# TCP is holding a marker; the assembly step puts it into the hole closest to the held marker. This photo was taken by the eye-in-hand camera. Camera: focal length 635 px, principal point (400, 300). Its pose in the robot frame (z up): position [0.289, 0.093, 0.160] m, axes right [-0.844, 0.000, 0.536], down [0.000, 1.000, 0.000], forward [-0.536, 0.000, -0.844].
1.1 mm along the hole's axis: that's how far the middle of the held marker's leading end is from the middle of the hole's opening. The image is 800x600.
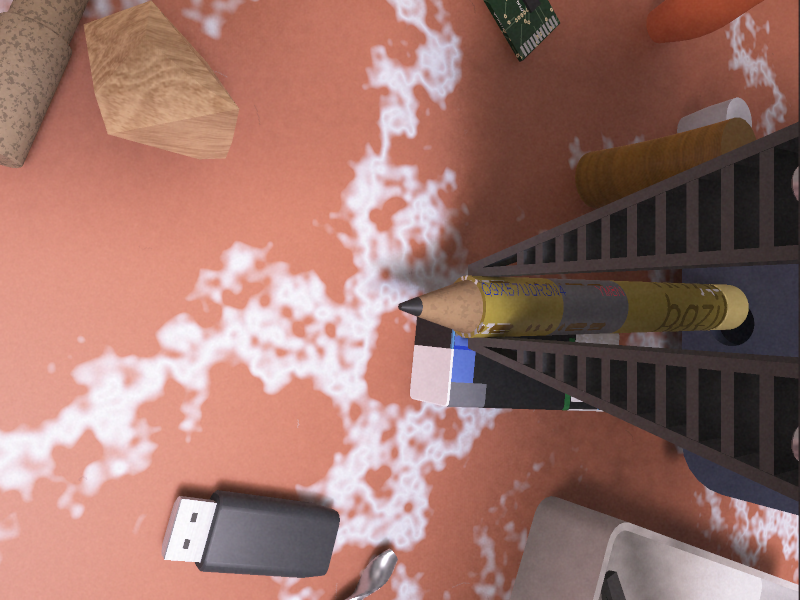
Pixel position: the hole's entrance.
(731, 322)
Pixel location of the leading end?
(727, 307)
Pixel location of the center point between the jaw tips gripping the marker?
(476, 306)
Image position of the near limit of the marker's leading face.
(747, 306)
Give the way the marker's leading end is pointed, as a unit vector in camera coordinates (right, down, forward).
[0.84, 0.01, 0.54]
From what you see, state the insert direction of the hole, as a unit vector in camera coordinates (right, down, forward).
[0.84, 0.00, 0.54]
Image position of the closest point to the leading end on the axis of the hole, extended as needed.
(729, 323)
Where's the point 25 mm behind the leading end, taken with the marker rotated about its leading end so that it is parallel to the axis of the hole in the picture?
(685, 307)
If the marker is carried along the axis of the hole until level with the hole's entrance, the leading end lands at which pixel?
(729, 307)
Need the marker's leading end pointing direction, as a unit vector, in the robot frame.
[-1.00, 0.01, 0.00]
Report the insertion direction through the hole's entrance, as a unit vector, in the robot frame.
[-1.00, 0.00, 0.00]
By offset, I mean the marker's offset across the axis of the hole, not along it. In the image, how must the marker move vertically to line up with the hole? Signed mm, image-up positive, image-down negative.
-6 mm
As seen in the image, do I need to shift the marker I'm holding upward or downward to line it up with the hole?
downward
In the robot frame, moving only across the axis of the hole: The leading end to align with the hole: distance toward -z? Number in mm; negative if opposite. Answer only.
-1
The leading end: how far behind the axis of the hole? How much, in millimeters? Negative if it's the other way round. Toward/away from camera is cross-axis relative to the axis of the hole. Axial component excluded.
0
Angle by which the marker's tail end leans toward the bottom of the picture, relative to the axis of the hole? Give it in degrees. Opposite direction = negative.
-0.4
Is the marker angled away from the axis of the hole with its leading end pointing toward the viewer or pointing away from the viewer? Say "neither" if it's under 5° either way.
neither
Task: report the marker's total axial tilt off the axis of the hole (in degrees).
0.4
